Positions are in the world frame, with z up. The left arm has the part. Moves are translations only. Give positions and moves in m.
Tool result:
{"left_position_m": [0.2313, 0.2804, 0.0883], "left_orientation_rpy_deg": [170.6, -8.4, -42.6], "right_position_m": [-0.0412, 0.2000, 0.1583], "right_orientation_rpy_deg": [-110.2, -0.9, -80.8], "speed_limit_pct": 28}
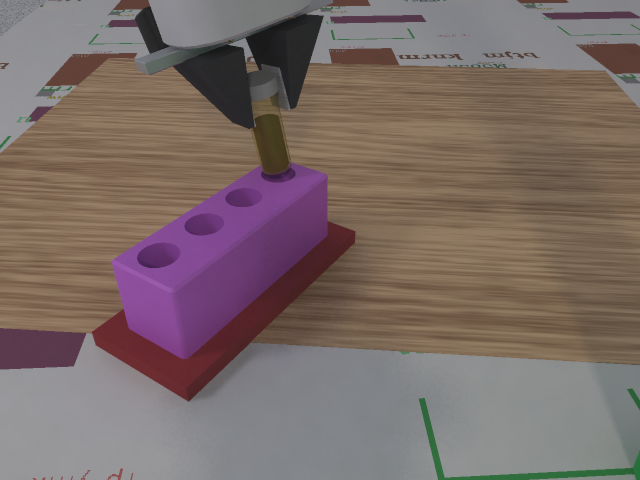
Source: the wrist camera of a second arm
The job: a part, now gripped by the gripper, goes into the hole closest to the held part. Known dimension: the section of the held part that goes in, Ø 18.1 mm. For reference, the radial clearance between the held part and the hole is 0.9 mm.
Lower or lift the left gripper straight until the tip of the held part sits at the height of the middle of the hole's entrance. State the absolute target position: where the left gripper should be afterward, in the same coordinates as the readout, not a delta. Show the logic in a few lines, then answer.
Now at [0.2313, 0.2804, 0.0883]
Move by [0.0000, 0.0000, -0.0040]
x: 0.2313 + 0.0000 = 0.2313
y: 0.2804 + 0.0000 = 0.2804
z: 0.0883 - 0.0040 = 0.0843
=> [0.2313, 0.2804, 0.0843]
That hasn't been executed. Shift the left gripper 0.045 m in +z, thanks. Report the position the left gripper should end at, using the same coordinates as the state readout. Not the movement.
[0.2313, 0.2804, 0.1333]
